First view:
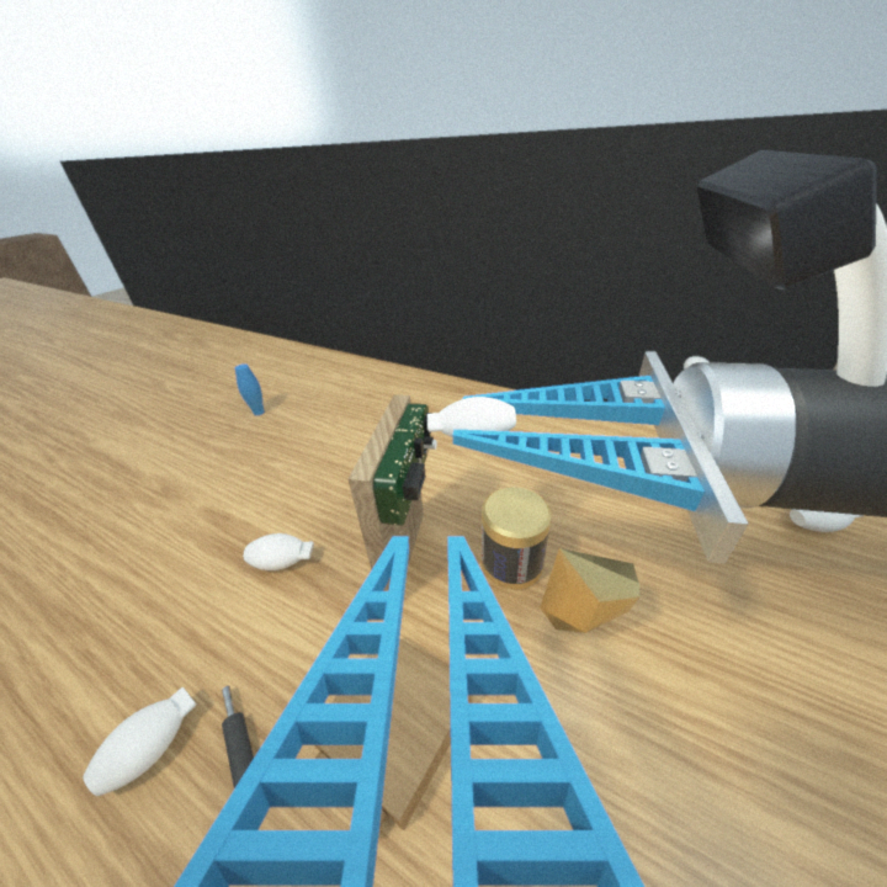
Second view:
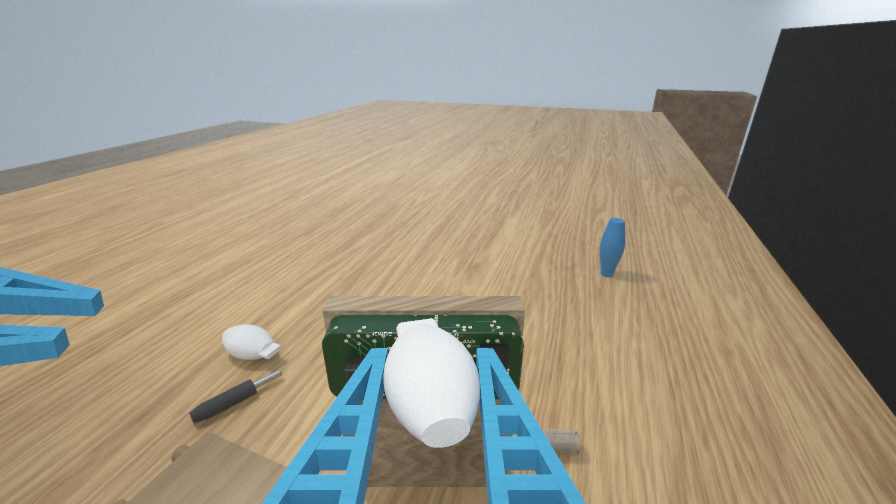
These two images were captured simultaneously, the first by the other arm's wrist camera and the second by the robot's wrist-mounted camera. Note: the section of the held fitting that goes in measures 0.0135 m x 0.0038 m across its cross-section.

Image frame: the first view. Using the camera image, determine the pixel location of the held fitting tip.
(428, 422)
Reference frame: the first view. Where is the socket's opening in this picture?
(421, 481)
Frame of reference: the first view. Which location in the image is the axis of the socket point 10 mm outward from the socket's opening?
(440, 483)
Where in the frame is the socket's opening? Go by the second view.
(371, 379)
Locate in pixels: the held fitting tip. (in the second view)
(416, 325)
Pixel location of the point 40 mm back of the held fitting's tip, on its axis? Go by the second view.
(442, 419)
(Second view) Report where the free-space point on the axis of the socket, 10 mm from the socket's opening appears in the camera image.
(366, 401)
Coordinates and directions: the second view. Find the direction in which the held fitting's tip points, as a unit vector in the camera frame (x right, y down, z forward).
[-0.23, -0.43, 0.87]
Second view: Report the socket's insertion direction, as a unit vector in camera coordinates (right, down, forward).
[0.00, -0.45, 0.89]
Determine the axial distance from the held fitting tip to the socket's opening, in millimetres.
1.6 mm
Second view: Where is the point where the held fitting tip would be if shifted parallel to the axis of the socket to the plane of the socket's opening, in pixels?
(416, 322)
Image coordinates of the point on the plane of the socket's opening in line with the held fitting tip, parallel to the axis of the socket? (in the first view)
(425, 422)
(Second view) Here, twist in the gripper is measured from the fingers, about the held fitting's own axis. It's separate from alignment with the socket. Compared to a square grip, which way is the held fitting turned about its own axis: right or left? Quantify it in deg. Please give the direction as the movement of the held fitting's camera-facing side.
0°
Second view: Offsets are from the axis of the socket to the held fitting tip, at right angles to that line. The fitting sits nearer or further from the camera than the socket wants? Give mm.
Nearer, 28.3 mm.
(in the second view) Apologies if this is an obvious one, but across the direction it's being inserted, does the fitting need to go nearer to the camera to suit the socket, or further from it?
further
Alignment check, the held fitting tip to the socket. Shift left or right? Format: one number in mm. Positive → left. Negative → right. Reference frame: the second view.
11.9
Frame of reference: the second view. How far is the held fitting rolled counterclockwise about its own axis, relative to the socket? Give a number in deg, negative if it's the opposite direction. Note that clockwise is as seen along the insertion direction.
0
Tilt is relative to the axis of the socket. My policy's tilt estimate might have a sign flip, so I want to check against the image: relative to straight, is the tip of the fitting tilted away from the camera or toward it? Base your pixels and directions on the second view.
The tip is tilted away from the camera.
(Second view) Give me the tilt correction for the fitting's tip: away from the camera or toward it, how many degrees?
Toward the camera, 3°
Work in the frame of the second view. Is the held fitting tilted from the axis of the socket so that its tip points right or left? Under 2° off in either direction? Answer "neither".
left
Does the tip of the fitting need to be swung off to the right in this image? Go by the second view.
Yes.
